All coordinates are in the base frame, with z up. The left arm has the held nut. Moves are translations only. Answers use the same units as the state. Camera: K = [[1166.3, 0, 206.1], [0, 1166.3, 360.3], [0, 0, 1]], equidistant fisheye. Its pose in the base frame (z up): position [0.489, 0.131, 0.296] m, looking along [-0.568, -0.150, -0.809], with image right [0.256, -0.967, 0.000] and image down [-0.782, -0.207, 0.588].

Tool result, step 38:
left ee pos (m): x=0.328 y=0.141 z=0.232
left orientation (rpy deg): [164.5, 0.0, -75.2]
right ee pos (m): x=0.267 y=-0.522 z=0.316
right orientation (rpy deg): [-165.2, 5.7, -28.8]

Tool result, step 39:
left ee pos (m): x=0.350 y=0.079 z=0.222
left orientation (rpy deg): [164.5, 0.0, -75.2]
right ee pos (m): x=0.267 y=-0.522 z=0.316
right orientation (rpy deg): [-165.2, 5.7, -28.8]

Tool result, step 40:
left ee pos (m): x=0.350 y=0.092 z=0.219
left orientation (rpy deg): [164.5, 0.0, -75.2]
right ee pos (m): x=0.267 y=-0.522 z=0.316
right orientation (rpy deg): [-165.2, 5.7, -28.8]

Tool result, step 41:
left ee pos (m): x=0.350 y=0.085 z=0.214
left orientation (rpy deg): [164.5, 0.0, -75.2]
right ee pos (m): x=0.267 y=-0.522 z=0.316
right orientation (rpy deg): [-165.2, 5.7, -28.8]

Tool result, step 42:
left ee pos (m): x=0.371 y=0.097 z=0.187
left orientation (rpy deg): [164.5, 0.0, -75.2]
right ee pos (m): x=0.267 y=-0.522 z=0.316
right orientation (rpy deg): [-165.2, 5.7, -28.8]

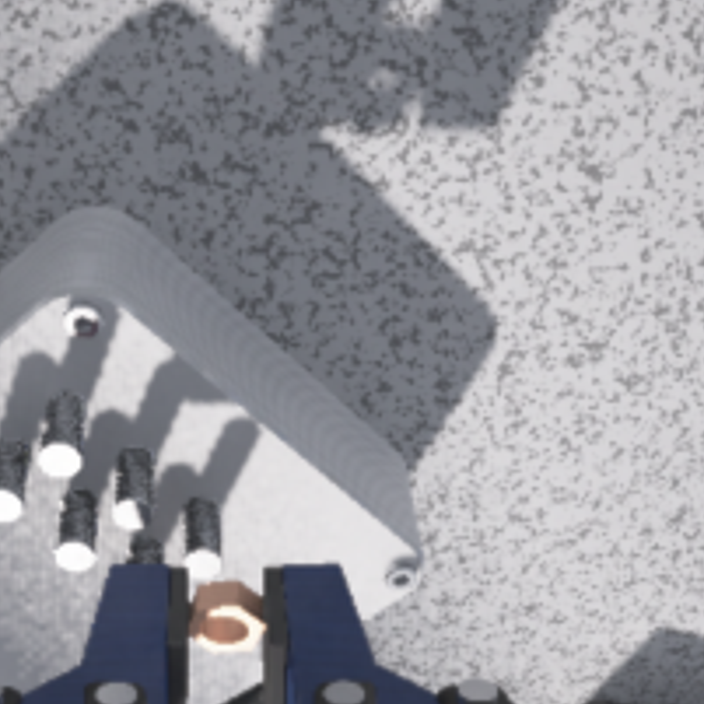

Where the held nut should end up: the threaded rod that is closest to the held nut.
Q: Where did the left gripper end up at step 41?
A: x=0.350 y=0.085 z=0.214
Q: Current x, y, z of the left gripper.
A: x=0.371 y=0.097 z=0.187
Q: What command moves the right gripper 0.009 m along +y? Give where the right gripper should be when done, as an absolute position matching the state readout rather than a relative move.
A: x=0.267 y=-0.513 z=0.316
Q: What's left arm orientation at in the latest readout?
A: [164.5, 0.0, -75.2]
